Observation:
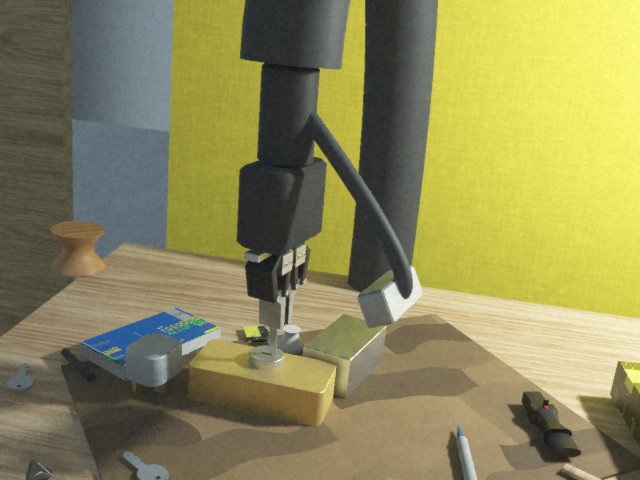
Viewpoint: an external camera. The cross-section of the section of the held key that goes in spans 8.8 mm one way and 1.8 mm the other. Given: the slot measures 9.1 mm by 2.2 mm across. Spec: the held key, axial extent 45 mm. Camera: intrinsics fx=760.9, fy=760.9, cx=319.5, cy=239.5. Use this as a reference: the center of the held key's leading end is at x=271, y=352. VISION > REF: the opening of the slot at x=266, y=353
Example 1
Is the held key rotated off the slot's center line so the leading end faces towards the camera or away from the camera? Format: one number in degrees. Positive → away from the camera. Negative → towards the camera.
-1

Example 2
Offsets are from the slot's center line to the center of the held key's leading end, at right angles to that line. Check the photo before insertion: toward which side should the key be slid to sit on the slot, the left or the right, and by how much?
The left, 4 mm

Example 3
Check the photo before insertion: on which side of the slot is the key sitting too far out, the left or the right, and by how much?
The right, 4 mm

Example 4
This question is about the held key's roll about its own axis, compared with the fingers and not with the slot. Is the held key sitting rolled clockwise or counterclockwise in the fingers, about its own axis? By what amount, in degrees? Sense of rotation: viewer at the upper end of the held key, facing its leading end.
Unclear from this view: probably between 12° clockwise and 34° counterclockwise. I'd look again from closer, or from another side.

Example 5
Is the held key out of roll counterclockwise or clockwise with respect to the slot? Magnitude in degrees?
Hard to tell from this view: somewhere between 45° clockwise and 1° counterclockwise. A closer look or another angle would help.

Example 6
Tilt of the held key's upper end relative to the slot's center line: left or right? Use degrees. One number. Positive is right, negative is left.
-1

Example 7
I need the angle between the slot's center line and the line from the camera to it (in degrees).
62°

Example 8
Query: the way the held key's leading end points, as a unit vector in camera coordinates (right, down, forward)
[-0.08, 0.95, 0.30]

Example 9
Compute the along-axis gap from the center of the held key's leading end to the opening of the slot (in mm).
2 mm

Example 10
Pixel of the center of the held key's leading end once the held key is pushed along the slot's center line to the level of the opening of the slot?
x=271, y=354

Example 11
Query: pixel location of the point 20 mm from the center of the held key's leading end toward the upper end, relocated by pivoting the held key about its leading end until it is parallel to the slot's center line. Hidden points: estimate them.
x=272, y=331

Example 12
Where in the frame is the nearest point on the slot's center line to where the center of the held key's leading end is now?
x=266, y=351

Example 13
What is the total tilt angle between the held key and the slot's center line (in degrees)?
1°
